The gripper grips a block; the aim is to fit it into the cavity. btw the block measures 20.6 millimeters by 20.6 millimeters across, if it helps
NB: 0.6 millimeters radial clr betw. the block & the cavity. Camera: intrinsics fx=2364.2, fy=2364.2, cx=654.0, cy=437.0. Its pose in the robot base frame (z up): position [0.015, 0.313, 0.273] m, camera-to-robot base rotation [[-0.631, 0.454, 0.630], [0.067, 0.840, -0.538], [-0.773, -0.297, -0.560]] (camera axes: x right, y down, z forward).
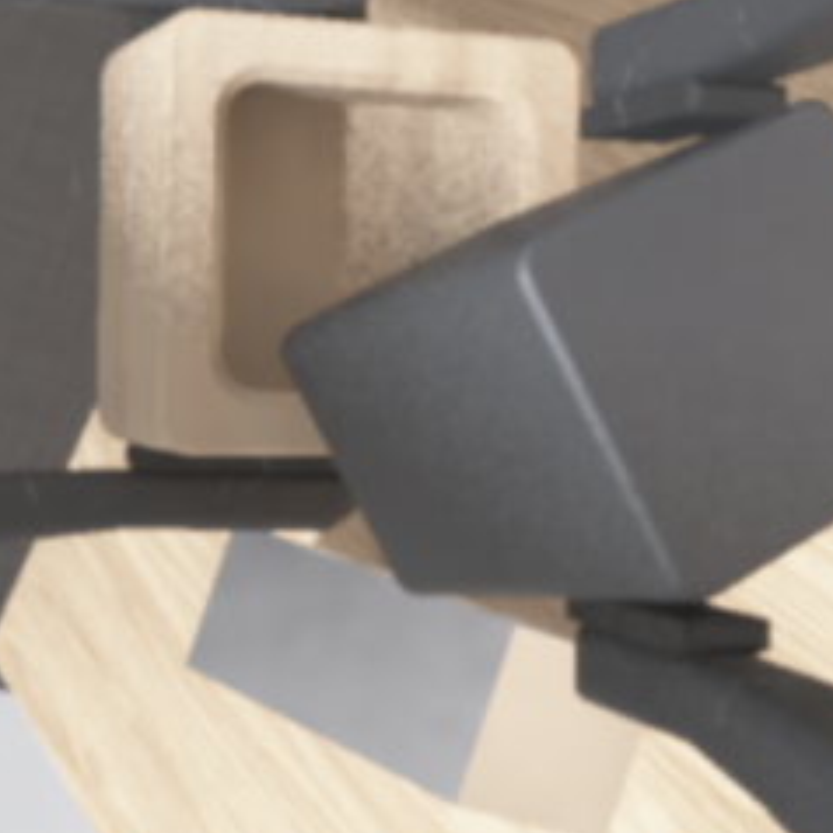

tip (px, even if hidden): (464,404)
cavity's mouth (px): (378,240)
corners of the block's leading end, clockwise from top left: (276,340), (518,216), (641,465), (409,598)
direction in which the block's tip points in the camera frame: [-0.40, 0.05, 0.91]
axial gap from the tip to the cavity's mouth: 7 mm
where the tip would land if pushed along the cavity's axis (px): (431,402)
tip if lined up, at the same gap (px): (409,236)
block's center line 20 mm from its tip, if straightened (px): (570,413)

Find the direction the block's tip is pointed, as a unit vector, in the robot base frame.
[0.86, -0.47, -0.21]

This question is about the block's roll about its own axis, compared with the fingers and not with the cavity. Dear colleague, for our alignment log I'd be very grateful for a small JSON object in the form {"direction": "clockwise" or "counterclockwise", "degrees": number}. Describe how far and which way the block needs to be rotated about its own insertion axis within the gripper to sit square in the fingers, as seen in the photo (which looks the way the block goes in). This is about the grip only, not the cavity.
{"direction": "clockwise", "degrees": 28}

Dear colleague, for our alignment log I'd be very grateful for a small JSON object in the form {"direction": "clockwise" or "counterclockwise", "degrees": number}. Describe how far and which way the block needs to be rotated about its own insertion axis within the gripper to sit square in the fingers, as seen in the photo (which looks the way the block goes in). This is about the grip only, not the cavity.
{"direction": "clockwise", "degrees": 28}

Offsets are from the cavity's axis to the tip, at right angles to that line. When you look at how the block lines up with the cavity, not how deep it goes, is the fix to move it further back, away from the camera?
No

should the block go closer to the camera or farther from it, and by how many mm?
closer to the camera, 4 mm

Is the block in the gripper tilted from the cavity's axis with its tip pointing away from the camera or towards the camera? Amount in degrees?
1° towards

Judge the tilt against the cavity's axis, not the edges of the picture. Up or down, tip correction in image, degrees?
Up 5°

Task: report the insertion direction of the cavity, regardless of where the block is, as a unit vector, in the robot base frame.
[0.81, -0.55, -0.19]

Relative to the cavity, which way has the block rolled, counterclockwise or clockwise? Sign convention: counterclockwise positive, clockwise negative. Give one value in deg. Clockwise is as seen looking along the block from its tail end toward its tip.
28

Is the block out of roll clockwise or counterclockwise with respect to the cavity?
counterclockwise
